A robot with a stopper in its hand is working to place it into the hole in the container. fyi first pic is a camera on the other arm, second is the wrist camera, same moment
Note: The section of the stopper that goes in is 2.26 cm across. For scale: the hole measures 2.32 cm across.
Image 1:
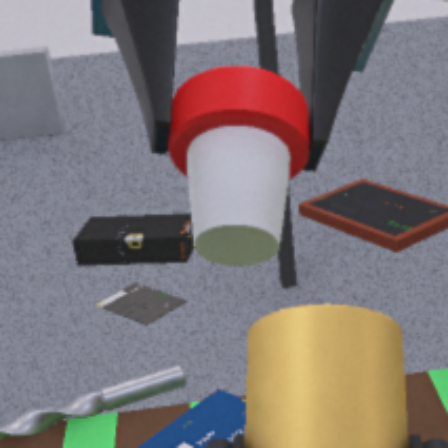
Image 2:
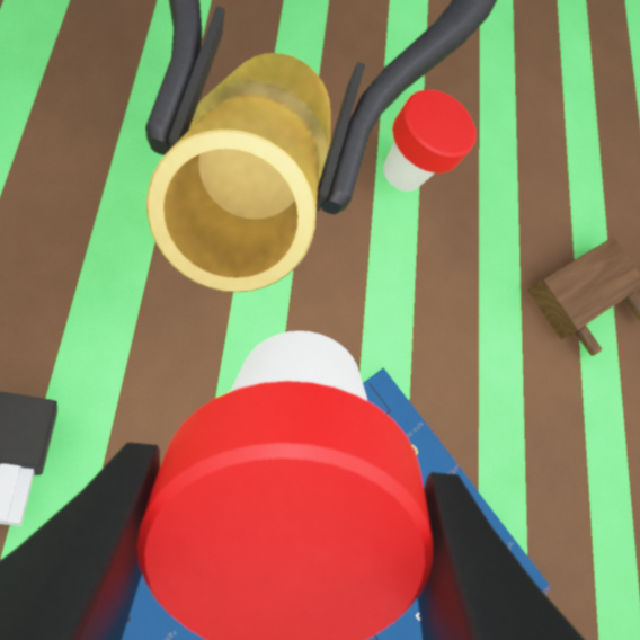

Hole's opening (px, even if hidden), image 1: (324, 334)
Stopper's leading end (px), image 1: (236, 246)
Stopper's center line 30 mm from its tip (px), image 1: (239, 131)
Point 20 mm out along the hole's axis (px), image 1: (323, 240)
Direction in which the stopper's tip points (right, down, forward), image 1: [0.01, 0.92, -0.40]
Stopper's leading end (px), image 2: (300, 383)
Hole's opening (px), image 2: (231, 216)
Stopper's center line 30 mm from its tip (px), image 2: (289, 525)
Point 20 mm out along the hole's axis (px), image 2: (213, 256)
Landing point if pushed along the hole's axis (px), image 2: (306, 312)
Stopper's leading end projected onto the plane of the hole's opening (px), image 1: (233, 358)

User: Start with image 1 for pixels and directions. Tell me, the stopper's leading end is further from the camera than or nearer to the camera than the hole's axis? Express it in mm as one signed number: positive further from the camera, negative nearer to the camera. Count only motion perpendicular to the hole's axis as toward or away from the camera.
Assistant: +13.6

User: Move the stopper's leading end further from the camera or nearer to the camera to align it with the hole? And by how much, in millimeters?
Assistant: Nearer, 13.6 mm

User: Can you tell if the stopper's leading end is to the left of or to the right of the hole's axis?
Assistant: Left

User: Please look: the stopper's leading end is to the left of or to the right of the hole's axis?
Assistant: Left

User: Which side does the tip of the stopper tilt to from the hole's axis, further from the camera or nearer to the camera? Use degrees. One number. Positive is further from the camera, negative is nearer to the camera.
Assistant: -2

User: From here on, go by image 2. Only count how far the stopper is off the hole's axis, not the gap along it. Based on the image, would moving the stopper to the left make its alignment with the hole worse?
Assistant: No

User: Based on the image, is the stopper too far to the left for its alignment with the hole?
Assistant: No
